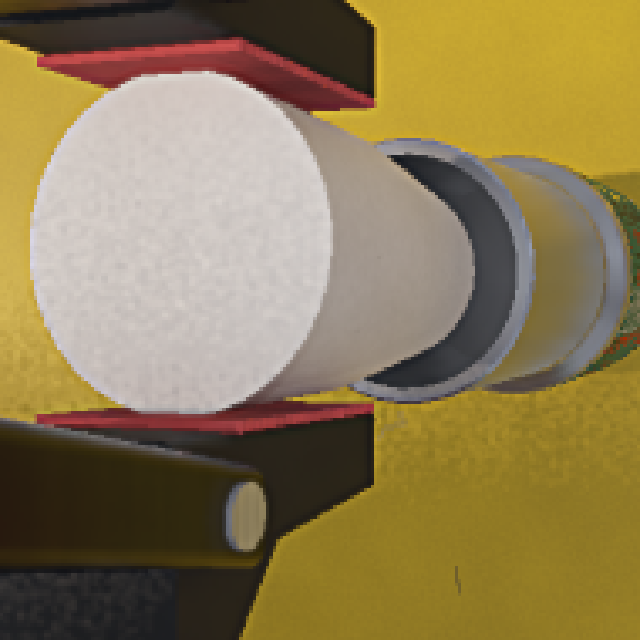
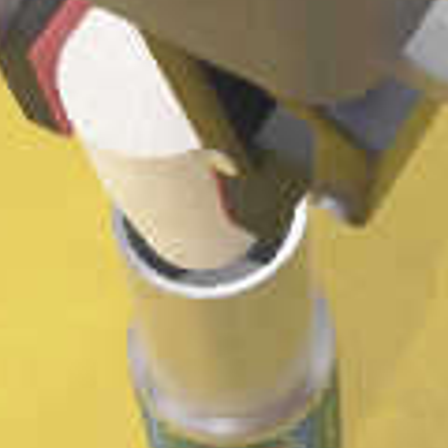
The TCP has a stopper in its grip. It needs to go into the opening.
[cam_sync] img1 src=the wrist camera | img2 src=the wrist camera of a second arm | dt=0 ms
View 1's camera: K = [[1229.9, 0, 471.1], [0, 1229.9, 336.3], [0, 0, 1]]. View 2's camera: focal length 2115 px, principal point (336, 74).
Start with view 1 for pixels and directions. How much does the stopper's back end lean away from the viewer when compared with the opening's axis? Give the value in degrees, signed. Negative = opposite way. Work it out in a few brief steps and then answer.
If it were straight, the stopper would be seen about 20° from end-on
It's seen about 23° from end-on
Its back end leans 23 - 20 = 3° away from the viewer, so its leading end points toward the viewer
Answer: +3
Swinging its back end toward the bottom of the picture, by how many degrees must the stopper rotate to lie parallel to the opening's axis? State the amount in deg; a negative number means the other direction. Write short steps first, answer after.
Leading end at (392, 271)
30 mm back along its center line: (259, 254)
If it were straight, that would be at (276, 266)
The difference has a component of 12.1 px toward the top of the picture
At about 11.56 px/mm, that's 12.1 / 11.56 = 1.0 mm
Its back end leans asin(1.0 / 30) = 2° that way, so its leading end points toward the bottom of the picture
Answer: +2
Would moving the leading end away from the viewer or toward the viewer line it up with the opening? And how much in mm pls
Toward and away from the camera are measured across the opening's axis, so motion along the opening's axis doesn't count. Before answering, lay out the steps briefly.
View 1: leading end at (392, 271), opening at (403, 271)
View 2: leading end at (204, 211), opening at (209, 208)
Let g be the gap along the axis, d the offset away from view 1's camera, and s the offset downward in view 1
s ≈ 0.0 mm
In view 1 it looks 1.3 mm out along the axis: 0.33 g + 0.95 d = 1.3
In view 2 it looks -0.3 mm out along the axis: 0.47 g - 0.64 d - 0.61 s = -0.3
Solving: g = 0.8 mm, d = 1.1 mm
Answer: Toward, 1.1 mm
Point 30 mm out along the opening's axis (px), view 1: (291, 267)
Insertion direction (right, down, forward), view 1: [0.27, -0.04, 0.96]
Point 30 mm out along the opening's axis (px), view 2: (192, 107)
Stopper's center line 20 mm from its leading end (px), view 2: (184, 149)
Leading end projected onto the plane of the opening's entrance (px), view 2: (204, 213)
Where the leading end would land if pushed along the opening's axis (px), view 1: (394, 271)
